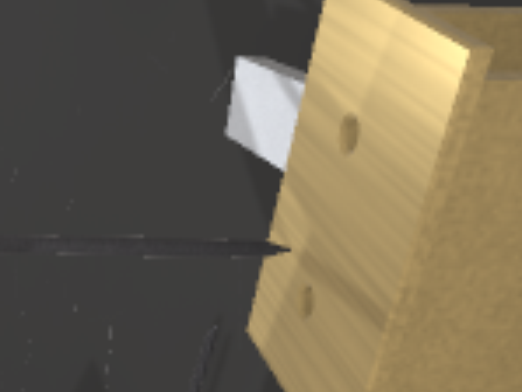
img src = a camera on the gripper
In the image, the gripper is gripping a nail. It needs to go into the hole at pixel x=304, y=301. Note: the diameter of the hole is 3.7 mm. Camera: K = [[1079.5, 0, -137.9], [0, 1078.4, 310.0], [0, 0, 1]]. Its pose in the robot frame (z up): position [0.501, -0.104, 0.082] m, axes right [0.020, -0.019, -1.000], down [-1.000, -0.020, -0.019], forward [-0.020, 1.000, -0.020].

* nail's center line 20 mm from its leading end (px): (129, 246)
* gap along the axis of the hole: 0.2 mm
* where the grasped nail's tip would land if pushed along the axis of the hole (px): (291, 249)
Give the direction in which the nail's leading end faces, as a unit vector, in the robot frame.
[0.00, 0.00, -1.00]
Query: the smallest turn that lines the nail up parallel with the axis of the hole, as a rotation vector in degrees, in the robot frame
[0, 0, 0]
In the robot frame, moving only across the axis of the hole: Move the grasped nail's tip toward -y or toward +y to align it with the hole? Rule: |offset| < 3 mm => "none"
-y
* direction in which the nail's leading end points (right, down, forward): [1.00, 0.02, 0.02]
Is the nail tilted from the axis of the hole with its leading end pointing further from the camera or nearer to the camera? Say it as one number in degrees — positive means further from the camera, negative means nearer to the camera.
0
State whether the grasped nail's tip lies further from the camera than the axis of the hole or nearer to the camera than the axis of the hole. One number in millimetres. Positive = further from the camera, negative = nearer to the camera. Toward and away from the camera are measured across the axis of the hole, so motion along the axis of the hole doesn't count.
4.4
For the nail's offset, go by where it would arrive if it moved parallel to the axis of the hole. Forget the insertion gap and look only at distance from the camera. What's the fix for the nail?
Move it toward the camera.
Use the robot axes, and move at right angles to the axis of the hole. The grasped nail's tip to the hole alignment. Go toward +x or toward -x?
-x
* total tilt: 0 degrees
